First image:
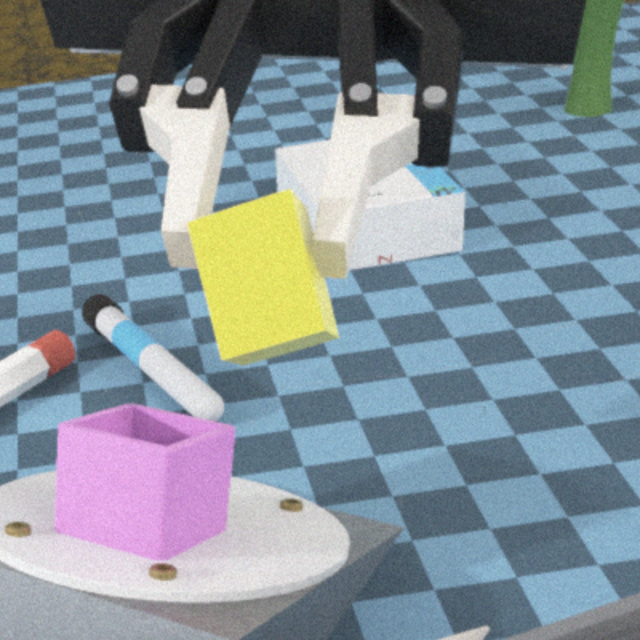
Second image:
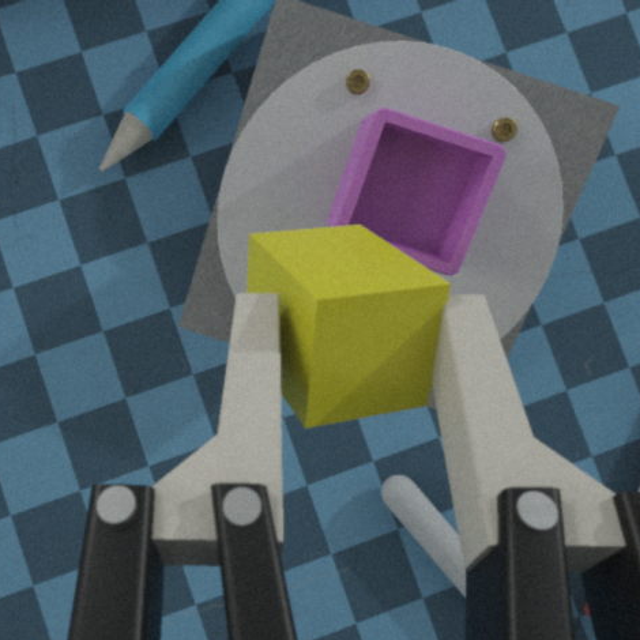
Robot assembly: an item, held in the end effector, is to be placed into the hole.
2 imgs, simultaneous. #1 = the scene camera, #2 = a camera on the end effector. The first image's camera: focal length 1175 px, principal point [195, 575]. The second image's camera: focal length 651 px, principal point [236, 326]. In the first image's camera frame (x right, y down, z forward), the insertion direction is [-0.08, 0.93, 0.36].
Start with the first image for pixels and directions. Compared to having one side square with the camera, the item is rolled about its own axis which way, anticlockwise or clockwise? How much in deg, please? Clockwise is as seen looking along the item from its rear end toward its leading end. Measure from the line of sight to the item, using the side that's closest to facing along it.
9 degrees clockwise
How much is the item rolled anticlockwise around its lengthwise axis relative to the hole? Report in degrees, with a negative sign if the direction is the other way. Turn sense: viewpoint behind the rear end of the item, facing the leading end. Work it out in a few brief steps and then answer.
Across its leading end, its midline runs from [233, 363] to [332, 334]
Matched to the hole, that would run from [238, 363] to [328, 333]
So it's rolled about 17° anticlockwise
Answer: 17
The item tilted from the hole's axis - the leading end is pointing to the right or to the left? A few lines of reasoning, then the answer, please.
Leading end at [282, 348]
20 mm back along its center line: [258, 254]
If it were straight, that would be at [293, 249]
The difference has a component of 32.5 px to the left
At about 4.9 px/mm, that's 32.5 / 4.9 = 6.6 mm
Its rear end leans asin(6.6 / 20) = 19° that way, so its leading end points to the right
Answer: Right
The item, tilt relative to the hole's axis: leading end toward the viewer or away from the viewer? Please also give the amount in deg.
18 degrees toward
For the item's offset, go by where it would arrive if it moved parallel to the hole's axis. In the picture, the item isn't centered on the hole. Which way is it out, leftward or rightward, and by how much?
Rightward, 26.0 mm
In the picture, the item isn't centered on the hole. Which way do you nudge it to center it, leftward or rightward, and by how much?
Leftward, 26.0 mm
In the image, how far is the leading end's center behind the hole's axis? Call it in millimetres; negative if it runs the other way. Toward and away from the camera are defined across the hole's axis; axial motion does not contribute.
11.0
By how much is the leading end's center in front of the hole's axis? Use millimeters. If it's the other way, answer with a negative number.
-11.0
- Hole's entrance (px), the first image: [148, 425]
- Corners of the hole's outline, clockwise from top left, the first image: [72, 423], [133, 406], [222, 426], [166, 446]
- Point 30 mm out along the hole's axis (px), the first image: [159, 274]
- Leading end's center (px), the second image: [301, 284]
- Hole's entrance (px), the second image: [418, 194]
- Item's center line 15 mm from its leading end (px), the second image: [337, 319]
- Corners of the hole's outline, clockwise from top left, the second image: [385, 121], [493, 156], [449, 263], [346, 230]
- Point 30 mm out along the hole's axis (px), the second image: [456, 203]
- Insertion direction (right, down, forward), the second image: [0.07, -0.25, 0.97]
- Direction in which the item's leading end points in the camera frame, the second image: [-0.32, -0.44, 0.84]
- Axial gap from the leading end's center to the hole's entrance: 15.8 mm
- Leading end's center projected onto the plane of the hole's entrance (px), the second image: [299, 270]
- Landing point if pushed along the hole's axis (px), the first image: [274, 423]
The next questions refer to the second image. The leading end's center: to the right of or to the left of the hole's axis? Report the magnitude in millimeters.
23.4 mm left
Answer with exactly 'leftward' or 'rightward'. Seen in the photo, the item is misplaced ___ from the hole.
leftward
